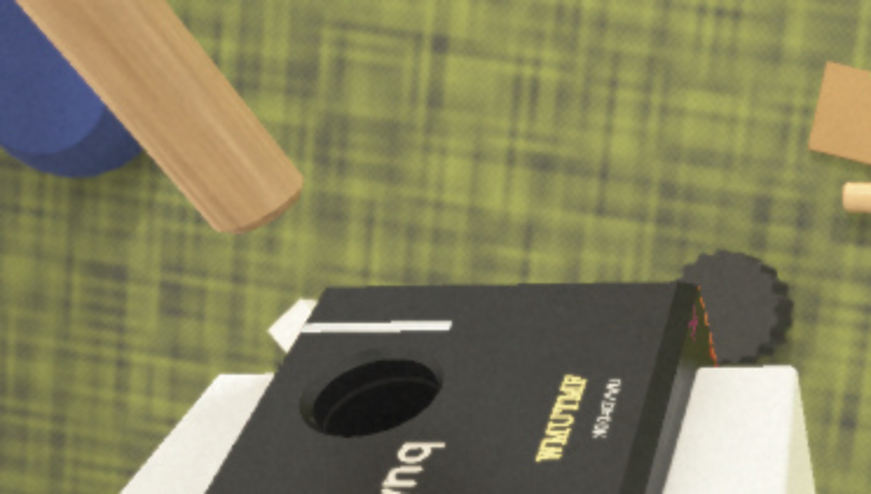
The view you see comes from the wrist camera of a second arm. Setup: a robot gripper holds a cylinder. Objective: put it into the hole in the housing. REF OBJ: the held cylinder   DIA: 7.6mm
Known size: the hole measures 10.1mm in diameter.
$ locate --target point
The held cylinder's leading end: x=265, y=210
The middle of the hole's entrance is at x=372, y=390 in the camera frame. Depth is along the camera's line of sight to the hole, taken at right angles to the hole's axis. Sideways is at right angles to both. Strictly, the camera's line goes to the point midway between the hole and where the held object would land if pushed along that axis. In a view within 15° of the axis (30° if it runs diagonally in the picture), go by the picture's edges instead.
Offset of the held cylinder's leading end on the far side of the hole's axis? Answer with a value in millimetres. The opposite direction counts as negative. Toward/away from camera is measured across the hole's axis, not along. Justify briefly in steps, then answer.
Tip at x=265, y=210, hole at x=372, y=390
Gap along the axis ≈ 13.6 mm
Pushed straight in, it lands at x=336, y=348
Its miss has a component of 51.6 px away from the camera
Scale that way ≈ 6.99 px/mm
Offset = 51.6 / 6.99 = 7.4 mm
Final answer: +7.4
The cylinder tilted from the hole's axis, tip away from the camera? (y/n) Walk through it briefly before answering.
If it were straight, the cylinder would be seen about 63° from end-on
It's seen about 75° from end-on
Its rear end leans 75 - 63 = 12° away from the camera, so its tip points towards the camera
Final answer: no
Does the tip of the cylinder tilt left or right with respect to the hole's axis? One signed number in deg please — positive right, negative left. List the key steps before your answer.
Tip at x=265, y=210
10 mm back along its center line: x=168, y=93
If it were straight, that would be at x=203, y=89
The difference has a component of 33.7 px left
At about 15.19 px/mm, that's 33.7 / 15.19 = 2.2 mm
Its rear end leans asin(2.2 / 10) = 13° that way, so its tip points right
Final answer: +13
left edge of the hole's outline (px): x=310, y=413
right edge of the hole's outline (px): x=431, y=367
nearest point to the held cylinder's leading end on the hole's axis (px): x=302, y=251
